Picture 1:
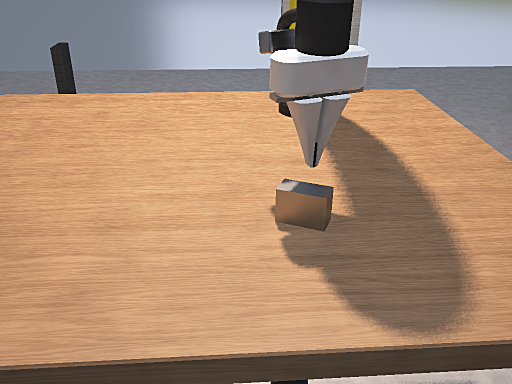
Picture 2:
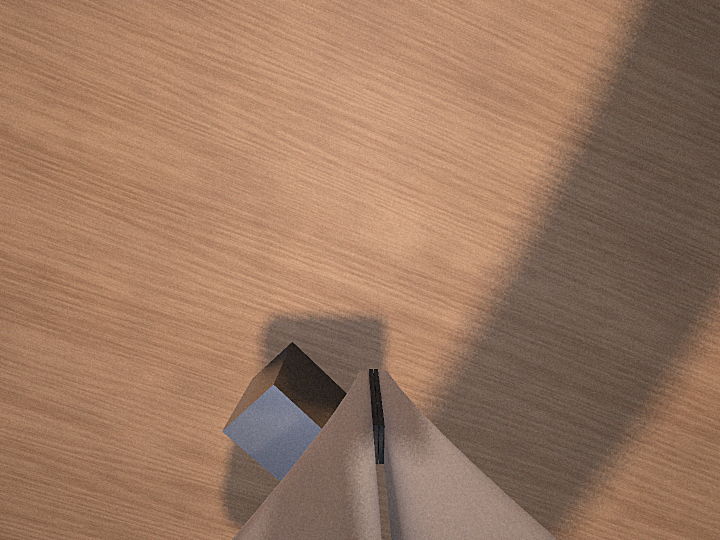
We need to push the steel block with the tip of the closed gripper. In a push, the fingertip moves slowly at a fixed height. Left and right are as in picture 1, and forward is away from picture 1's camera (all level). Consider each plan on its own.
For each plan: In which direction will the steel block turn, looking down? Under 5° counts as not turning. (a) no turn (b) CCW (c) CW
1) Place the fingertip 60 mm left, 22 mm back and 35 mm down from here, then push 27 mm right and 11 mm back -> a
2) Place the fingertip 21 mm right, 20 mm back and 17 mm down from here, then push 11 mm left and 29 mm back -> c
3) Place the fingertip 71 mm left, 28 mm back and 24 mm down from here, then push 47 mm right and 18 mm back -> b
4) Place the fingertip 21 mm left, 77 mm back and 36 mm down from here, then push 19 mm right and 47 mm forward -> b
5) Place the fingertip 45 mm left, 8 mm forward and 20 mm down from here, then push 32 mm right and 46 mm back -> b
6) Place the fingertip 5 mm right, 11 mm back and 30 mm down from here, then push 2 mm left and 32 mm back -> c
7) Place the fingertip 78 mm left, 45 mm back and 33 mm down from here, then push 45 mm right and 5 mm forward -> a
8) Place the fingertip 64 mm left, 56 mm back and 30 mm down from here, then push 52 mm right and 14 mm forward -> c
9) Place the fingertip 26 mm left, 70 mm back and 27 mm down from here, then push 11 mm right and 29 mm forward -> c
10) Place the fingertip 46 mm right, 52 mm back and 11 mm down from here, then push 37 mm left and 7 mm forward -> a
